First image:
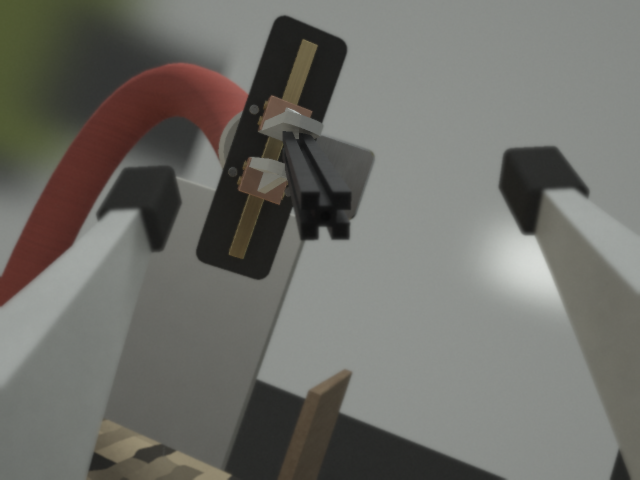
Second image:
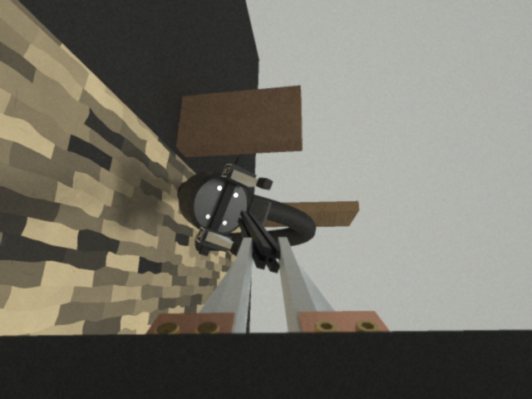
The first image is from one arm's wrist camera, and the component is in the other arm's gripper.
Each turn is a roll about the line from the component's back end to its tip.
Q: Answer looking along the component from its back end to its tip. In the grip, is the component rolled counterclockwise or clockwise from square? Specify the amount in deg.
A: Clockwise, 20°
